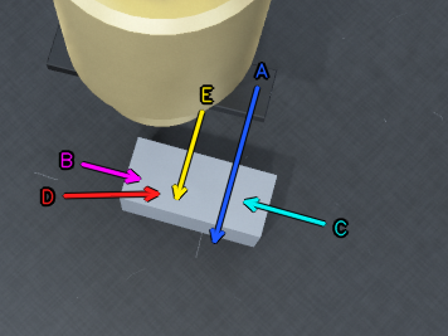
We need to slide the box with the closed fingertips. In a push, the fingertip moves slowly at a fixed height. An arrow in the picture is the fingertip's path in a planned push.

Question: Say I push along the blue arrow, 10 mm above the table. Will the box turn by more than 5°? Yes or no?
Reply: Yes
